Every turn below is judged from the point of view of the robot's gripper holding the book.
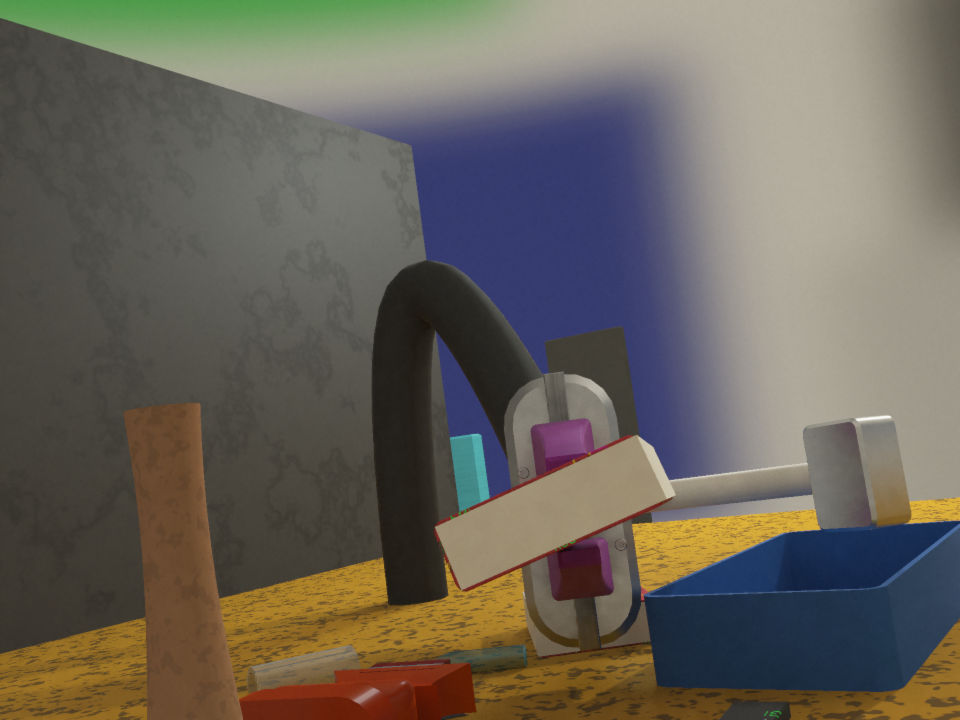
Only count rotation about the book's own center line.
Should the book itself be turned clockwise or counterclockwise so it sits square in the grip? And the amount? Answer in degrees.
Counterclockwise, 17°
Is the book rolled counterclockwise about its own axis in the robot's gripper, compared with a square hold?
No
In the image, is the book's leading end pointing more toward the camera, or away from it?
Toward
